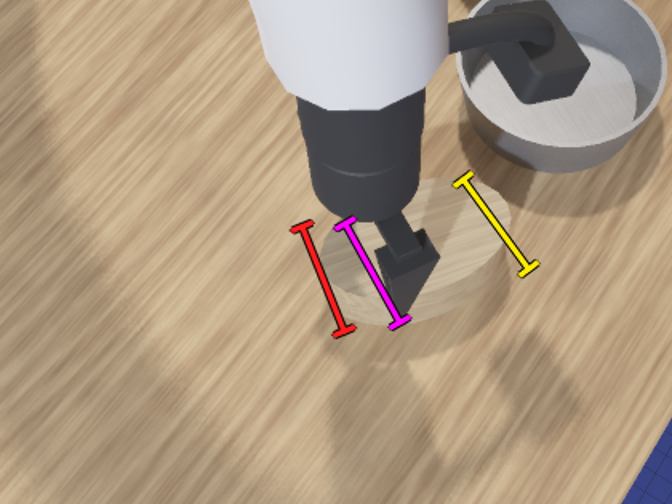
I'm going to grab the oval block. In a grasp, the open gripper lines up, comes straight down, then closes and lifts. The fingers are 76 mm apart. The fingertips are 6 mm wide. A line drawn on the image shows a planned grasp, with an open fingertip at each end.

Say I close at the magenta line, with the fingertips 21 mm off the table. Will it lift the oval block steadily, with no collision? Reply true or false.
true
